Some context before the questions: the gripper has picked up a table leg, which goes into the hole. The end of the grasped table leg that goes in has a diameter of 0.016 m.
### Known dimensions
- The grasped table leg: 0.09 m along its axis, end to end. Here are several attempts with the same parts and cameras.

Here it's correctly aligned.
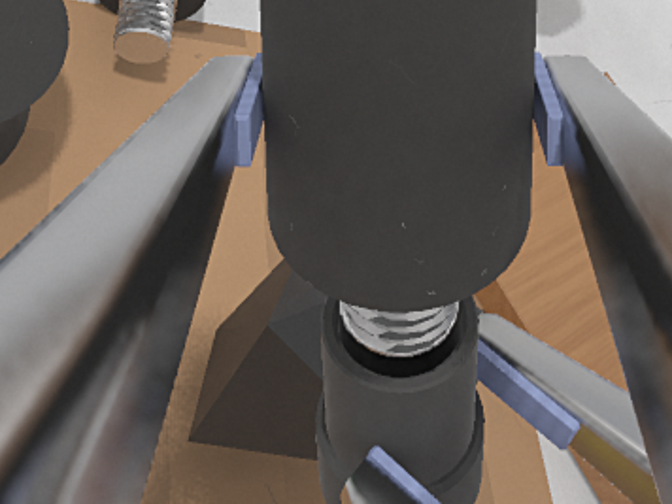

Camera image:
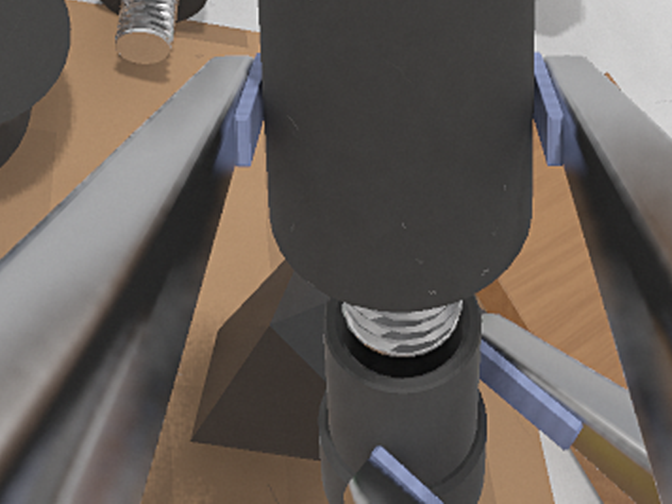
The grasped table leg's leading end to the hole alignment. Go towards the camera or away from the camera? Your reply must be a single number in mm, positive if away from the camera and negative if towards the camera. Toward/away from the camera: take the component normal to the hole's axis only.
0.0
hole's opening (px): [402, 317]
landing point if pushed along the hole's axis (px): [402, 317]
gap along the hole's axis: 2.3 mm

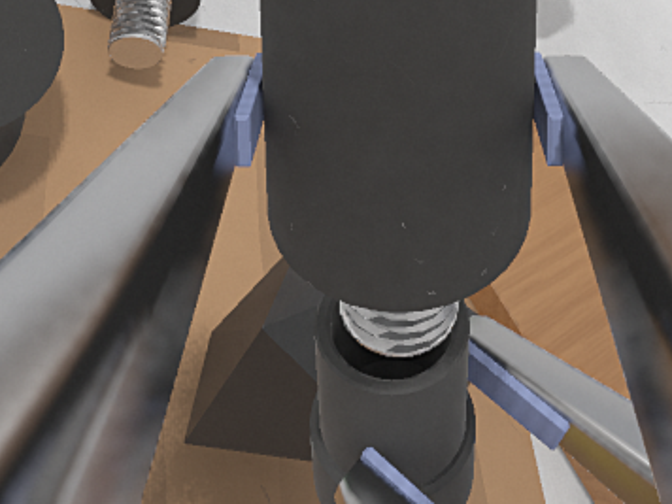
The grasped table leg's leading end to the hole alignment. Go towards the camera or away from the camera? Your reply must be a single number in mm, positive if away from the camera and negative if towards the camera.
1.6
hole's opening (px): [391, 320]
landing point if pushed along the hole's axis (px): [399, 330]
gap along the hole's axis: 5.0 mm

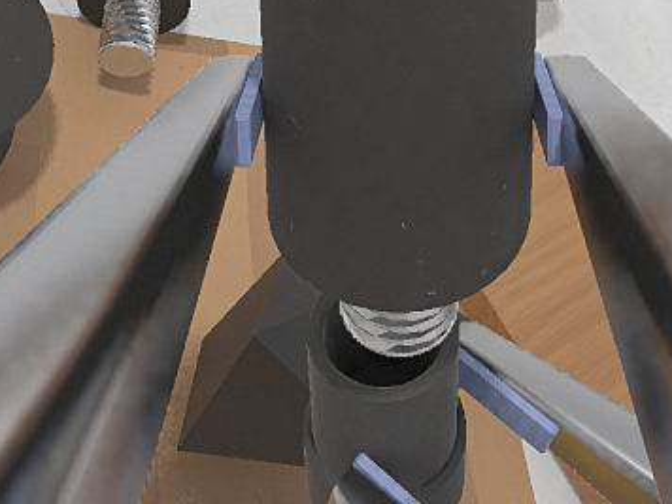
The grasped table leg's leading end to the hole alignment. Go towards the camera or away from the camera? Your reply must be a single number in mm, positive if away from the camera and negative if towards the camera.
2.5
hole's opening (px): [383, 327]
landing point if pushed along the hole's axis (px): [399, 343]
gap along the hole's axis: 7.8 mm

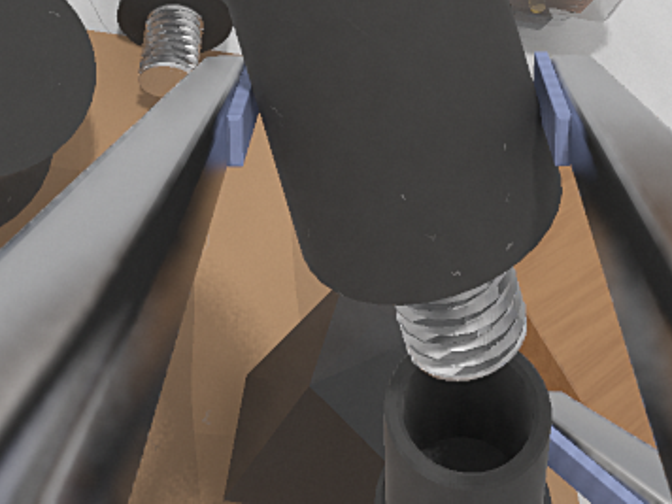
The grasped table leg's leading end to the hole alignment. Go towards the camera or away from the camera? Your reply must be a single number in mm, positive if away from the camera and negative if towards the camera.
-4.5
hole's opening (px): [467, 404]
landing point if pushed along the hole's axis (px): [466, 371]
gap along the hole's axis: 7.7 mm

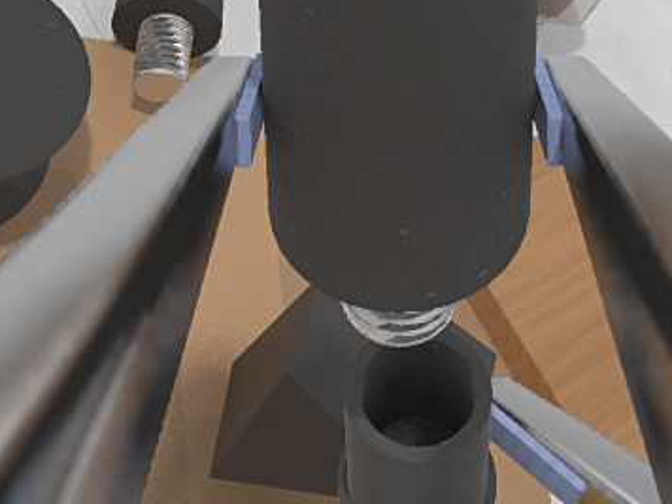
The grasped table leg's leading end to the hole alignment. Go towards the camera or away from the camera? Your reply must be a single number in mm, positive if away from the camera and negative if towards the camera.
-0.4
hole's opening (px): [417, 386]
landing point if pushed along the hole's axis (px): [399, 384]
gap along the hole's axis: 19.4 mm

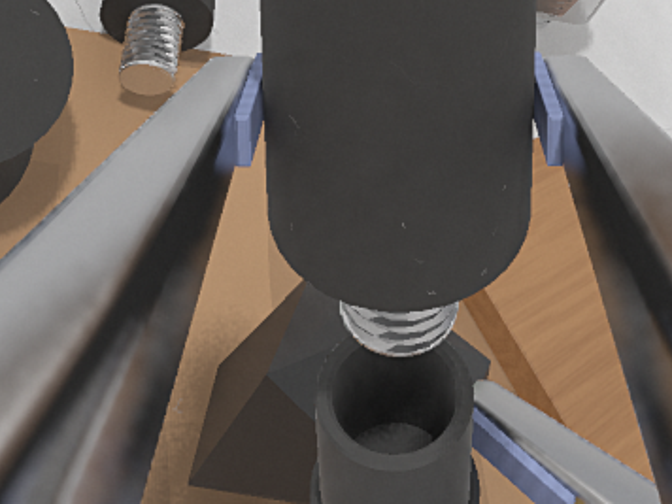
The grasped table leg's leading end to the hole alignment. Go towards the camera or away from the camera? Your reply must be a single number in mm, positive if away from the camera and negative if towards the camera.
-5.4
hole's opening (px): [394, 390]
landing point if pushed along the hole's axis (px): [399, 353]
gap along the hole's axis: 9.9 mm

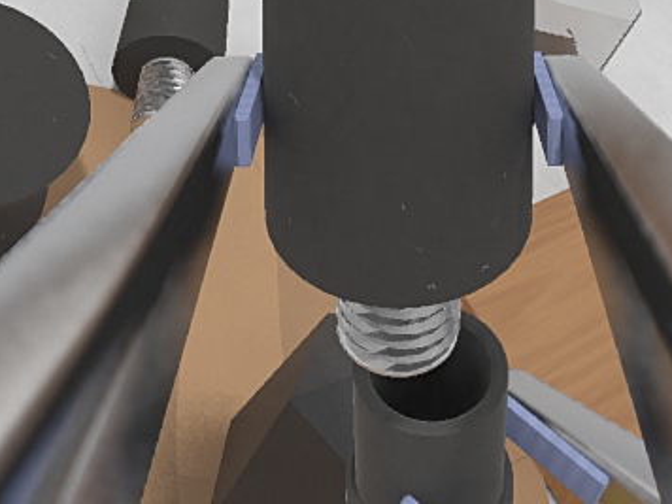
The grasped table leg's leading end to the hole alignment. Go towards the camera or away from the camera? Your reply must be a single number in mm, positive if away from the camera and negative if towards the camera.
3.8
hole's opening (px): [430, 363]
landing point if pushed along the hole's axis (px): [398, 387]
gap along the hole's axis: 10.6 mm
